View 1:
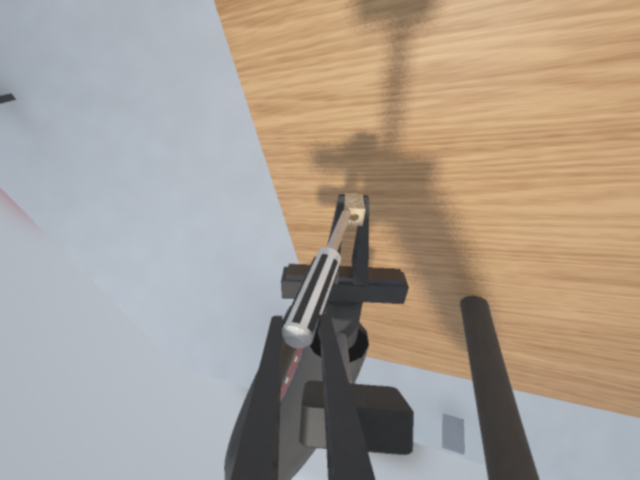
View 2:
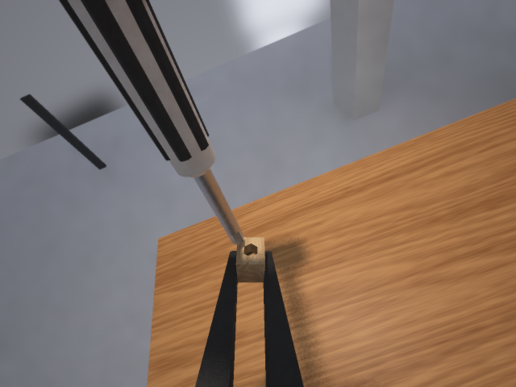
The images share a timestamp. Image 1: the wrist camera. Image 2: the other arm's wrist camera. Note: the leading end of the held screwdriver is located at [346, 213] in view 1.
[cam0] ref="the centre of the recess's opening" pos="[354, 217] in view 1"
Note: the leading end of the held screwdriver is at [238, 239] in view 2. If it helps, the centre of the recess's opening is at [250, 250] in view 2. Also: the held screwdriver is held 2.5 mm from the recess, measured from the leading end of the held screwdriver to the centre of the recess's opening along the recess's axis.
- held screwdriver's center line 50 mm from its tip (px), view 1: [329, 254]
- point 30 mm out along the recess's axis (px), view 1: [357, 241]
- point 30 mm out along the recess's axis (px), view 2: [251, 214]
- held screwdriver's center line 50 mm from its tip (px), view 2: [199, 168]
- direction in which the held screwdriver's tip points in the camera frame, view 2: [0.23, 0.67, 0.71]
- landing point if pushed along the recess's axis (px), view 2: [238, 242]
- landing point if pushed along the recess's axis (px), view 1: [346, 211]

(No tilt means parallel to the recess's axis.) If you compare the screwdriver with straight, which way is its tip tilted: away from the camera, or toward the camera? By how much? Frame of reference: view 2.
Toward the camera, 2 degrees

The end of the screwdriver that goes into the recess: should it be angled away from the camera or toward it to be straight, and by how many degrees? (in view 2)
Away from the camera, 2°

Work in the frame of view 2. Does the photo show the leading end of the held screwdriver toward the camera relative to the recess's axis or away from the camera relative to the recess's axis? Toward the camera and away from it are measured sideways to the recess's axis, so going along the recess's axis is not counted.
away

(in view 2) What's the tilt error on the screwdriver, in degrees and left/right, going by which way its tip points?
15° right

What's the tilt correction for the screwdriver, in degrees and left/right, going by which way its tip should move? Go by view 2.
15° left
